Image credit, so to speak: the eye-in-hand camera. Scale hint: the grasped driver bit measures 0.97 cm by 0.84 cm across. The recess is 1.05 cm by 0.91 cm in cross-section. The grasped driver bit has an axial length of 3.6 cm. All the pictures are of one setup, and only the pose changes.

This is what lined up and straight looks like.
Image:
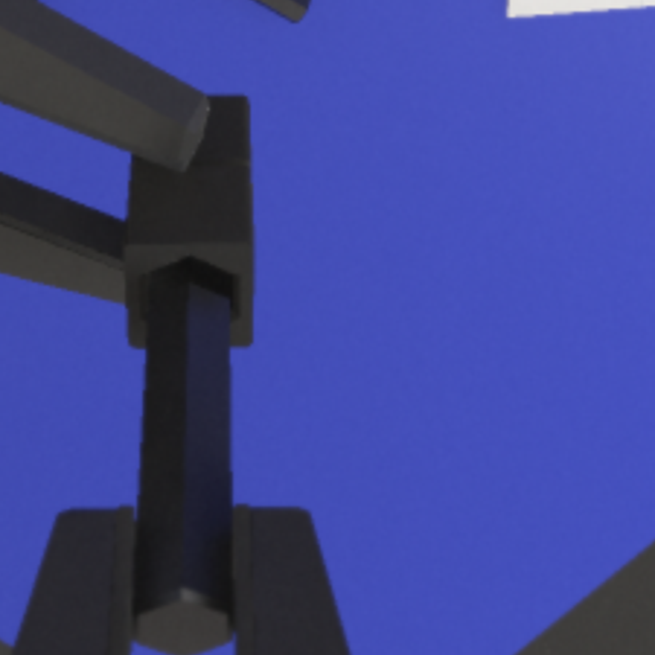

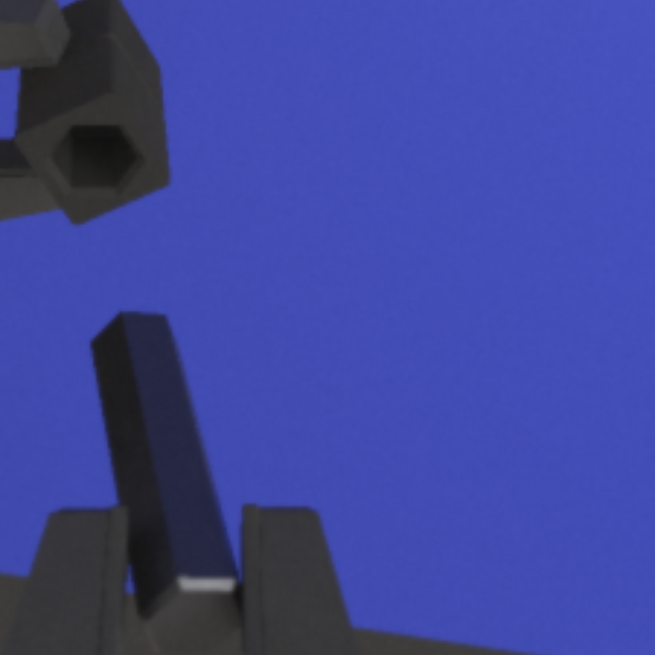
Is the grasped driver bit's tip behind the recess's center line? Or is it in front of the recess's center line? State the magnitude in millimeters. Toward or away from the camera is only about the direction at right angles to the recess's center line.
5.4 mm behind
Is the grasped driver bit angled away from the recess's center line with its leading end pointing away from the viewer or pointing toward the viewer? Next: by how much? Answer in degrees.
4° away
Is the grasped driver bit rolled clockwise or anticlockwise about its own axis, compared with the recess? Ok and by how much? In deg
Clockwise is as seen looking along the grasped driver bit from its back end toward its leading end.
11° clockwise
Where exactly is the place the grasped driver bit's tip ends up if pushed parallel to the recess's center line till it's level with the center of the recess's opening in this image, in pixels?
(127, 196)

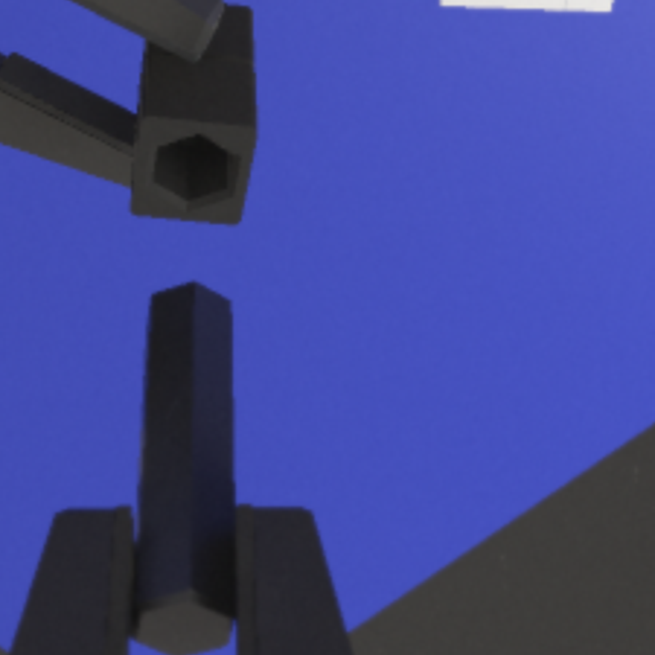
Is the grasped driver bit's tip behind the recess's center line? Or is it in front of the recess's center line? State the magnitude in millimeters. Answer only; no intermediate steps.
0.1 mm in front
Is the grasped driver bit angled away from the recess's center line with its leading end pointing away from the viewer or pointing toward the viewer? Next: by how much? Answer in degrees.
0°
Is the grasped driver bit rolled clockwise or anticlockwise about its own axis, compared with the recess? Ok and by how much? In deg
0°
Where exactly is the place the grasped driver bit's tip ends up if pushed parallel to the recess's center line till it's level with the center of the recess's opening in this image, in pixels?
(191, 171)

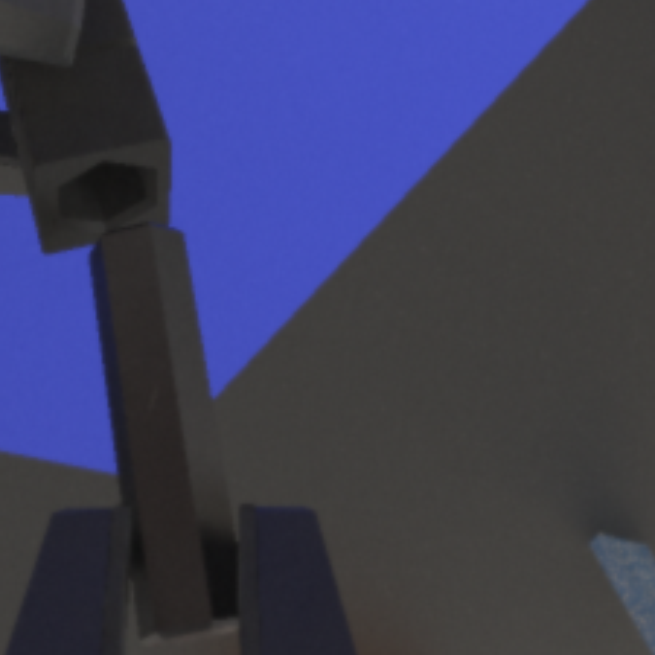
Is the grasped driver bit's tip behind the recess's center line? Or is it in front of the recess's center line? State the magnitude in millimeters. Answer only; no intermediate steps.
0.3 mm behind
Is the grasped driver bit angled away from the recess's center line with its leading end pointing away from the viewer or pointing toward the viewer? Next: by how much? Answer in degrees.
13° toward
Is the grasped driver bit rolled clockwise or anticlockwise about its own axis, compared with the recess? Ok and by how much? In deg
14° clockwise
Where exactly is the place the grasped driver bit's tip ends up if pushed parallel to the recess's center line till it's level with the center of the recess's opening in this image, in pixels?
(122, 195)

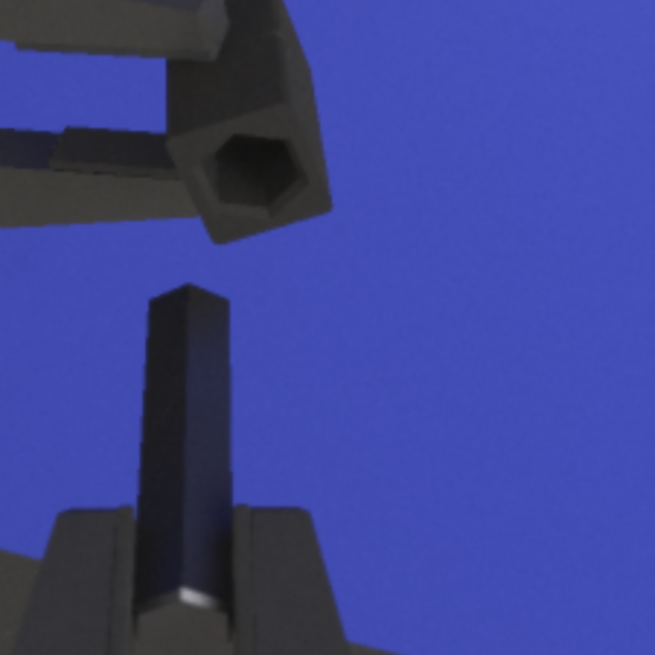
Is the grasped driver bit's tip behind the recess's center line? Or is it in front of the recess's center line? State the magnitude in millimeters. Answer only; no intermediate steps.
12.7 mm behind
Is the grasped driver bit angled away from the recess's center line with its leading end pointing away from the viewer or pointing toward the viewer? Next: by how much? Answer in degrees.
2° toward
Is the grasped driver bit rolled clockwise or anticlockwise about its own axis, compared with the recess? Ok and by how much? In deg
20° clockwise
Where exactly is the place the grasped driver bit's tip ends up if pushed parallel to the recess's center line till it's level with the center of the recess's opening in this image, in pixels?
(188, 273)

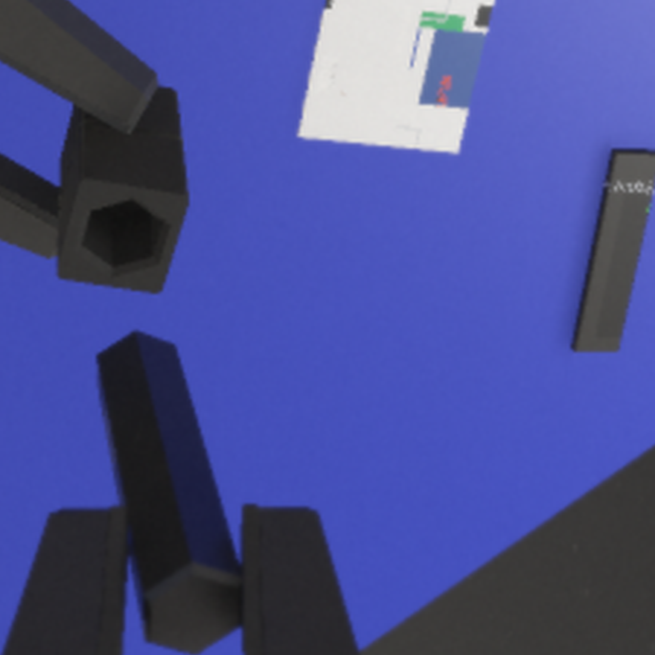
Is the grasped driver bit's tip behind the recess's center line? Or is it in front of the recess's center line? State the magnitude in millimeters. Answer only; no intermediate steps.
1.6 mm in front
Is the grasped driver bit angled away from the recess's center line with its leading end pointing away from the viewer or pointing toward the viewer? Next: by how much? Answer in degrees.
8° away
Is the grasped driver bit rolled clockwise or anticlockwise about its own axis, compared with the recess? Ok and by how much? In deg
15° anticlockwise
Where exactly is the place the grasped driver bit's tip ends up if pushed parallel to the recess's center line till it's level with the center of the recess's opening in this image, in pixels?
(130, 226)

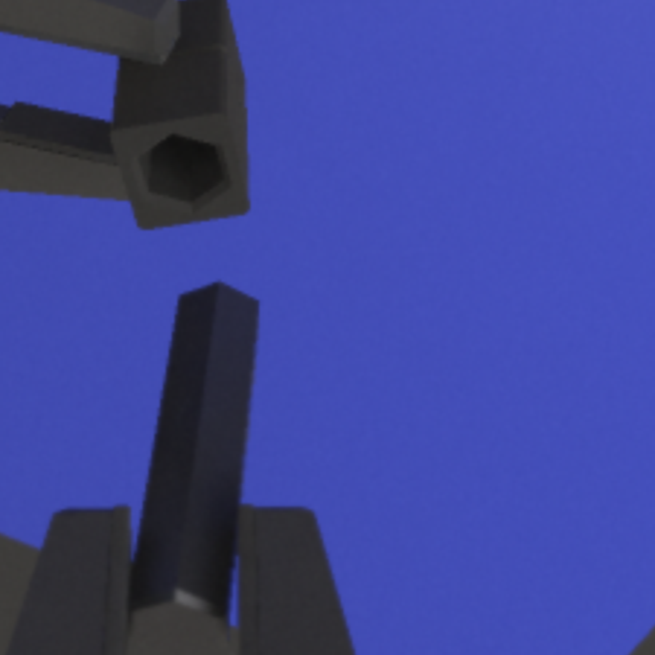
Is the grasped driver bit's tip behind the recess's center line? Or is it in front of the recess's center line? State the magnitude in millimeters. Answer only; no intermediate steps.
2.4 mm behind
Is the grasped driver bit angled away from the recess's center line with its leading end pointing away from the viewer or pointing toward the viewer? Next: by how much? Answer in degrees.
1° toward
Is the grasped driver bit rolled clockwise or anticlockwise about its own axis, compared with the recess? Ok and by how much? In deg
12° clockwise
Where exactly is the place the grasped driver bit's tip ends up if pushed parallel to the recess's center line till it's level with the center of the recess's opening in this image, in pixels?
(219, 190)

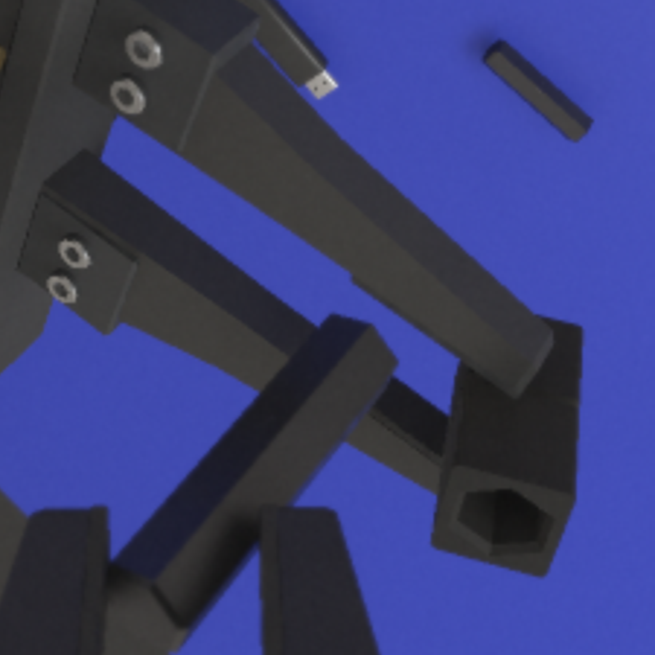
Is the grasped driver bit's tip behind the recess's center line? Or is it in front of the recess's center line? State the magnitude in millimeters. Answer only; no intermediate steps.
26.5 mm in front
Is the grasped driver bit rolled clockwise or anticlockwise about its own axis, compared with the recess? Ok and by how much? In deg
10° clockwise
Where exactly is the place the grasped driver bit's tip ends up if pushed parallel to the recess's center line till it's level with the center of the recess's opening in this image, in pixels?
(366, 324)
